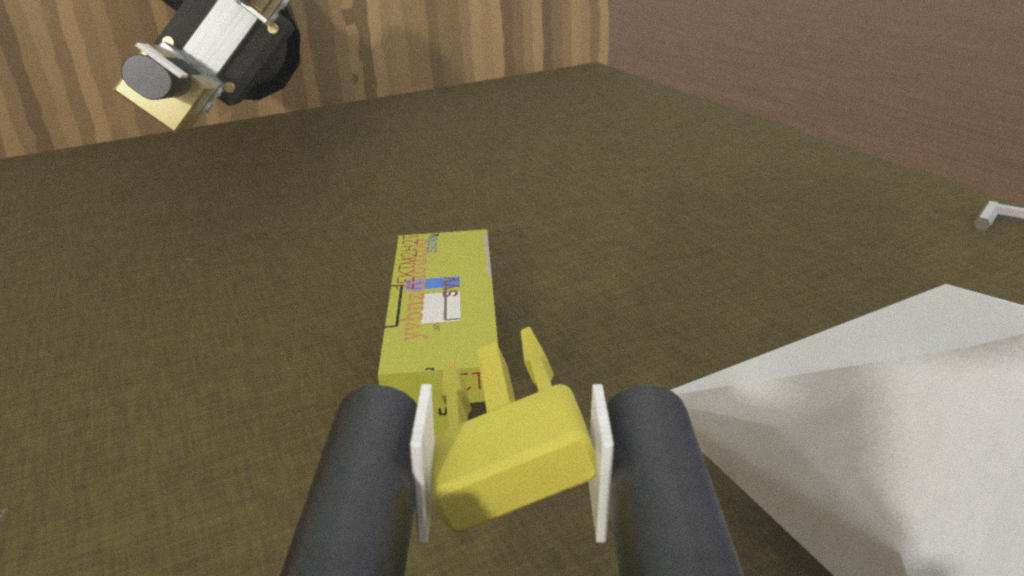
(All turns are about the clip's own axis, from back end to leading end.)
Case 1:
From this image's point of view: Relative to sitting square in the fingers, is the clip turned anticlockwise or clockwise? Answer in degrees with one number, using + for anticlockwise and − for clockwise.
21.7
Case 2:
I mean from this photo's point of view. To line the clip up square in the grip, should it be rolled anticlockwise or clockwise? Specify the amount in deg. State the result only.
21.7° clockwise
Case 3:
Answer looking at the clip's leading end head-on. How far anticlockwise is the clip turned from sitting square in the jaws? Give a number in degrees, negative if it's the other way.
-21.7
